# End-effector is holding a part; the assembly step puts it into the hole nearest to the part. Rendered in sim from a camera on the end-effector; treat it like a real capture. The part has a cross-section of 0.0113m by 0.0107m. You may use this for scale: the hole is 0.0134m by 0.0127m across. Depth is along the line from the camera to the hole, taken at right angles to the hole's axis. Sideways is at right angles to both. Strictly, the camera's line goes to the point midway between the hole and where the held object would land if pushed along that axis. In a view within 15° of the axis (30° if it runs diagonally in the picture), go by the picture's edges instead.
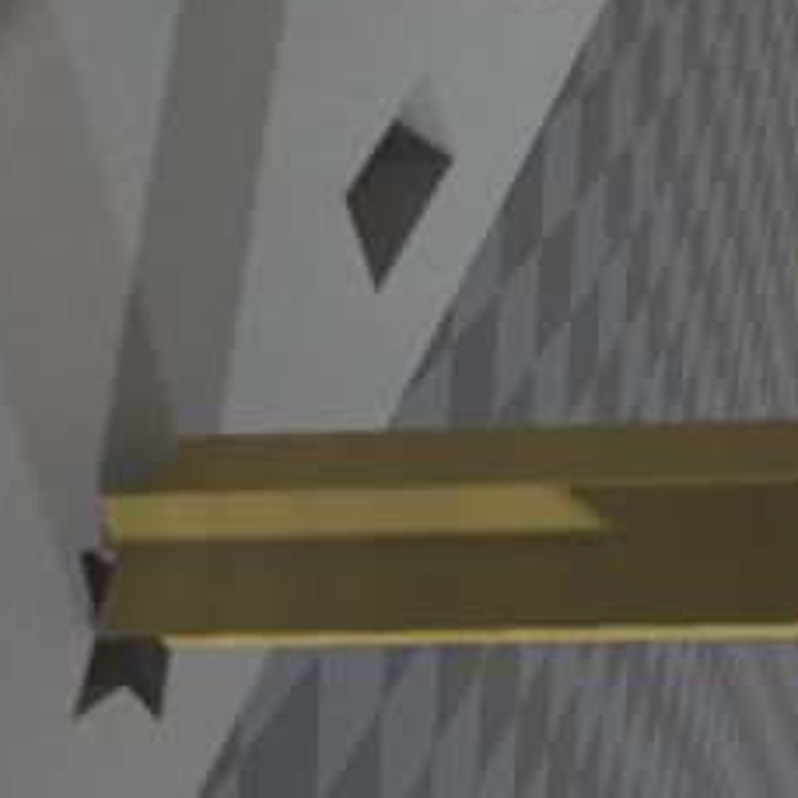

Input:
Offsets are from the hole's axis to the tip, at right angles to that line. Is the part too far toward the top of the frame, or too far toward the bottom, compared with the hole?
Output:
Too far toward the top
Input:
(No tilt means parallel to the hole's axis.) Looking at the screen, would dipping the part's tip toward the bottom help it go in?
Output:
Yes
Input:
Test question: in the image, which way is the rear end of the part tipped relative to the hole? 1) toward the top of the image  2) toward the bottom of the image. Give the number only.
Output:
2
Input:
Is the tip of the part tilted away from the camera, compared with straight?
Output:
Yes
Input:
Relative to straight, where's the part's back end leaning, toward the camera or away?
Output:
It's leaning toward the camera.
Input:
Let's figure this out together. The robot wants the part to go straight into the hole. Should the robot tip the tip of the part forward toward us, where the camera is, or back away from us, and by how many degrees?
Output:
Forward toward us, 2 degrees.
